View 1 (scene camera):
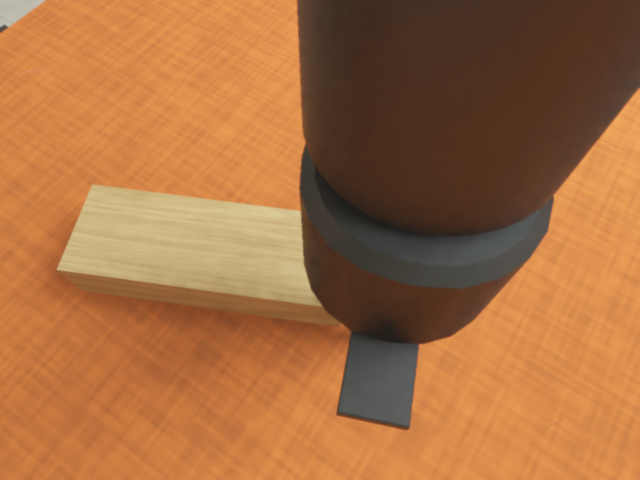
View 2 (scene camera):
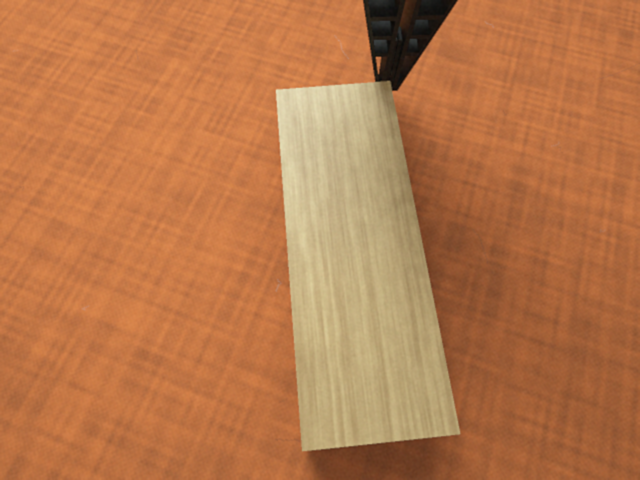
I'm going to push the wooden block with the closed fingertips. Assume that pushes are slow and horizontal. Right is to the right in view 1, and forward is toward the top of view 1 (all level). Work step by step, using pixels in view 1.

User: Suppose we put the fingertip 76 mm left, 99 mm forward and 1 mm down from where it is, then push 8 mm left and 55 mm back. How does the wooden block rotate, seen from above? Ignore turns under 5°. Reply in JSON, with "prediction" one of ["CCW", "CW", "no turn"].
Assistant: Center of mass: [214, 254]
Path: [240, 177] to [219, 257]
Looking along the push, its line passes 1 mm left of the center of mass.
That leaves almost no lever to turn it.
Answer: {"prediction": "no turn"}
